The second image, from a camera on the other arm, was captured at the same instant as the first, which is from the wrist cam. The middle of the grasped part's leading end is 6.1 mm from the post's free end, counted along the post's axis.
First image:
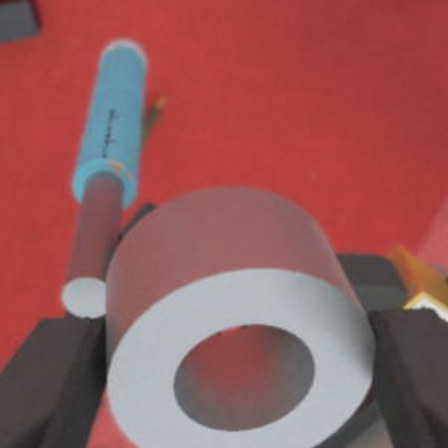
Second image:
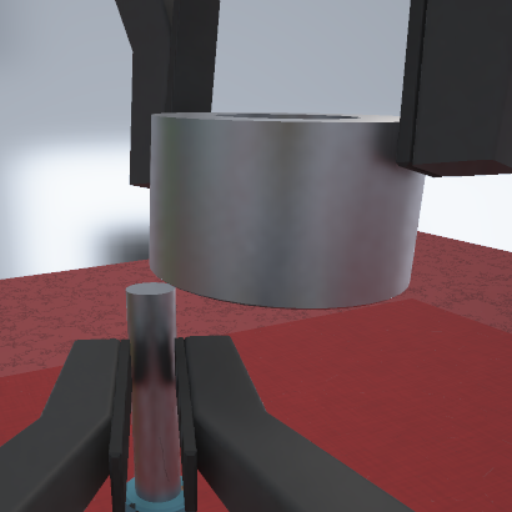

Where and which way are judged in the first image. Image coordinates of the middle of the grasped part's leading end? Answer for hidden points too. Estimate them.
(221, 287)
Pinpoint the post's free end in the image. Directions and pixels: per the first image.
(88, 298)
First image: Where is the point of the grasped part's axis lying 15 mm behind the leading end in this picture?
(237, 347)
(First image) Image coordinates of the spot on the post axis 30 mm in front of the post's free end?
(67, 430)
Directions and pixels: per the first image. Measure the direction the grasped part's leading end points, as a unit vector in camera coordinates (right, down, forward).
[-0.17, -0.55, 0.82]
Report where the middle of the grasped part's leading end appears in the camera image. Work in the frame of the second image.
(273, 267)
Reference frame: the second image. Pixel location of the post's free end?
(150, 288)
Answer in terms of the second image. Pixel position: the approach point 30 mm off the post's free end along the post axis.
(143, 111)
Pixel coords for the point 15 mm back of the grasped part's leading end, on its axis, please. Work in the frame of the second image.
(281, 166)
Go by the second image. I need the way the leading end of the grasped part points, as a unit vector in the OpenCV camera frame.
[-0.01, 0.96, 0.29]
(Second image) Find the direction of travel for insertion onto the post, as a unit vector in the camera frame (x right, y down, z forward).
[0.04, 0.97, 0.23]
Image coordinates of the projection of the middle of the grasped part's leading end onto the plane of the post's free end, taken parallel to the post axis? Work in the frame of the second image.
(273, 307)
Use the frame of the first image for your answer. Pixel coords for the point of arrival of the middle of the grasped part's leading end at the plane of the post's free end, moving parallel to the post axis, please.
(219, 265)
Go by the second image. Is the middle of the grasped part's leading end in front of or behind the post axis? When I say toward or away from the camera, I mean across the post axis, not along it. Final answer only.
In front
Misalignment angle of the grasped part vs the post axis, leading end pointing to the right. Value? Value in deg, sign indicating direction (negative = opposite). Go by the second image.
-3
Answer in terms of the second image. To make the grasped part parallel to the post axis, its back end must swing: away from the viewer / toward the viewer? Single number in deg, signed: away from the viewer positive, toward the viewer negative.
3
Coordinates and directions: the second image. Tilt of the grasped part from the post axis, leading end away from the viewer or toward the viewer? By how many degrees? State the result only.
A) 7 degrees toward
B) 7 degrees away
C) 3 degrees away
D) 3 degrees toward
C
